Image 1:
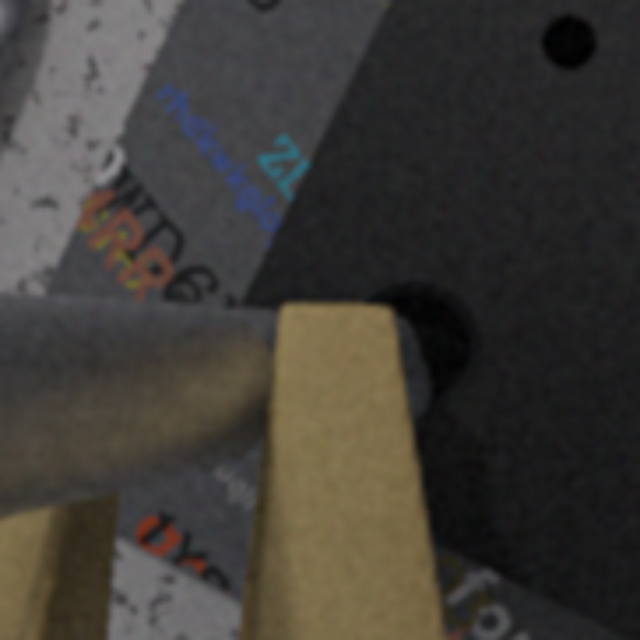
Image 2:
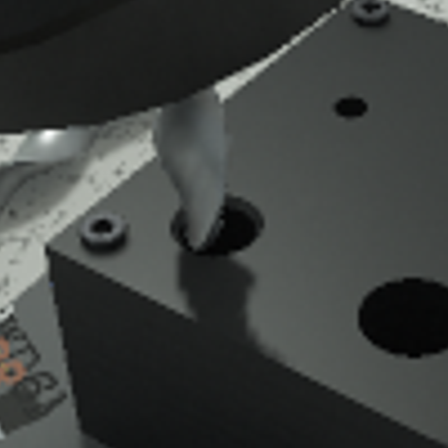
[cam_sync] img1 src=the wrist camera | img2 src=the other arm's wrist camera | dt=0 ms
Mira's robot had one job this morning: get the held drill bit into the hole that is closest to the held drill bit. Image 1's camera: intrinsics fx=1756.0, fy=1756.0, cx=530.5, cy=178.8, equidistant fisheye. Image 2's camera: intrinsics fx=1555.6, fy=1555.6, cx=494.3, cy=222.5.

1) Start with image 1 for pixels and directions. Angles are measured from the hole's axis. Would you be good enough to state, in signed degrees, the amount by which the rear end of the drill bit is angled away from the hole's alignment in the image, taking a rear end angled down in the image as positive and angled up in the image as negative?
-7°
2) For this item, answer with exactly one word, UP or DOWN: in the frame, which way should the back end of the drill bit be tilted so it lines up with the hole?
DOWN
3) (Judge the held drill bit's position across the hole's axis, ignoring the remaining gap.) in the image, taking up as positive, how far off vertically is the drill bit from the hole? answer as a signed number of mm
-1.9 mm
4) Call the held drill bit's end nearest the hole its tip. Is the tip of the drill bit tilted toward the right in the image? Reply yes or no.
yes
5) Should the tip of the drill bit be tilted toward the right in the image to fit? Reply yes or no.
no
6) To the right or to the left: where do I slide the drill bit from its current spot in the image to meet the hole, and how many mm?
To the right, 1.4 mm
